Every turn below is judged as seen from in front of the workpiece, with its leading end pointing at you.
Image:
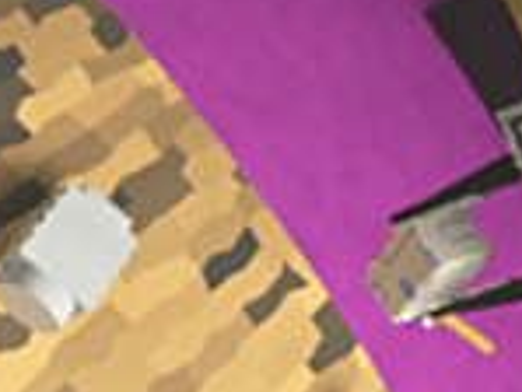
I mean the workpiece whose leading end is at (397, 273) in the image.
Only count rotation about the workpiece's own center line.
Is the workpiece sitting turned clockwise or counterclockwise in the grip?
Counterclockwise
